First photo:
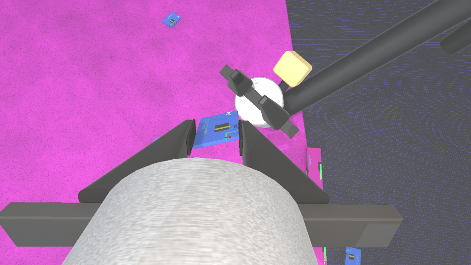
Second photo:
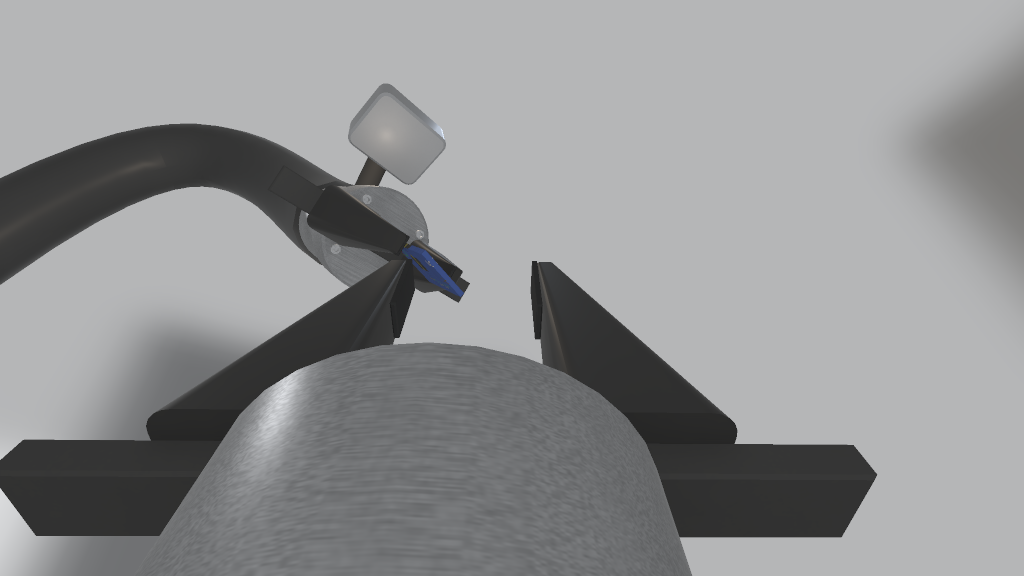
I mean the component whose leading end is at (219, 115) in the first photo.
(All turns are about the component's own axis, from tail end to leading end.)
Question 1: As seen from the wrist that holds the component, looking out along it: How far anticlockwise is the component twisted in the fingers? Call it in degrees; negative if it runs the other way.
15

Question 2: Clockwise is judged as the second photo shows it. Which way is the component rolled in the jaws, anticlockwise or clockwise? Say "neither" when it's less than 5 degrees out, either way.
Clockwise

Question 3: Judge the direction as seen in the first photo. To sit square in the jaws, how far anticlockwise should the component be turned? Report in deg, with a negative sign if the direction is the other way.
-15

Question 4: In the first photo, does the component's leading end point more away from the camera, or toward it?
Away
